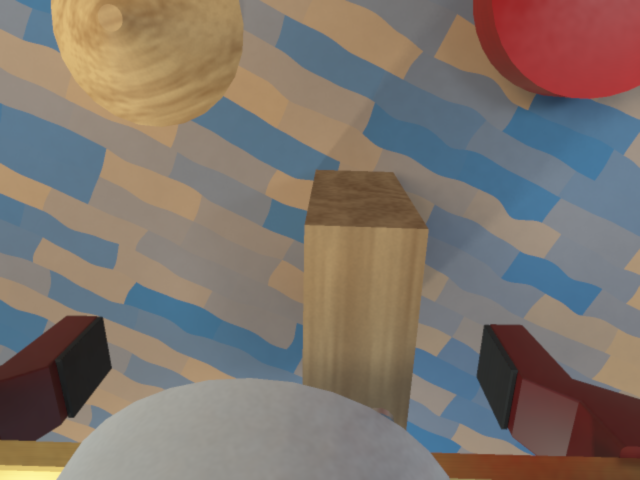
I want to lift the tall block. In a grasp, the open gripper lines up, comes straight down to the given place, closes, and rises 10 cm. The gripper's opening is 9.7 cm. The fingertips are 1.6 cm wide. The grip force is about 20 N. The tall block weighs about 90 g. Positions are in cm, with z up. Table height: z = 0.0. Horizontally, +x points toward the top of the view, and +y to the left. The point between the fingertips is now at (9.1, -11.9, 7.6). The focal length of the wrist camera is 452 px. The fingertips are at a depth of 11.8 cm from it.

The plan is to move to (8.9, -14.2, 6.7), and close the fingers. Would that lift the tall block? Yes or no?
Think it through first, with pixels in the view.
Open fingertips: (204, 333) and (554, 341)
Their height above the table: 6.7 cm
Way in: clear.
The fingers overlap it by 0.4 cm from their tips.
Width at the pads: 3.0 cm
Once gripped, the pads press on it head-on.
Weight: about 90 g
Center of mass: (353, 290), 0.1 cm horizontally from the middle of where it's gripped
The pads can hold that.
Answer: Yes

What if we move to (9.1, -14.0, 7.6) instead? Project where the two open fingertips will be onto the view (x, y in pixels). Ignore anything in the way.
(186, 343) and (560, 352)

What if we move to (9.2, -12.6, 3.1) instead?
(186, 272) and (461, 277)

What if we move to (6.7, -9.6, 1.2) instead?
(133, 308) and (366, 312)

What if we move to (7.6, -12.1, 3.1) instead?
(176, 311) and (442, 316)

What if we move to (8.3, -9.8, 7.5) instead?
(38, 366) and (394, 374)
